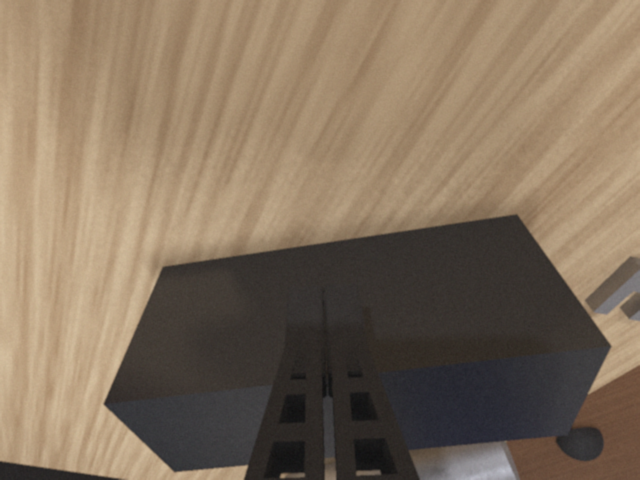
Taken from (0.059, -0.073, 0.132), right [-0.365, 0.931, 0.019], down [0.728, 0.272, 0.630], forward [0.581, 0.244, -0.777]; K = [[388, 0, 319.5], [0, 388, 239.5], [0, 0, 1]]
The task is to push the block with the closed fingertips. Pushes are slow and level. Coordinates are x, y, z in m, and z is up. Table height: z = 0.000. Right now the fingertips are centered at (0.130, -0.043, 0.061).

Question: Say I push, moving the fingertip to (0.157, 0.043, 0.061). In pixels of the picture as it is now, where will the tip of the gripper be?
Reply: (518, 401)

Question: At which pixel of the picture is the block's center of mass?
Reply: (346, 343)

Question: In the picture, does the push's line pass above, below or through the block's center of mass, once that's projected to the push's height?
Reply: Above it

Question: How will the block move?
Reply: It slides, and turns clockwise by about 25° (seen from above).
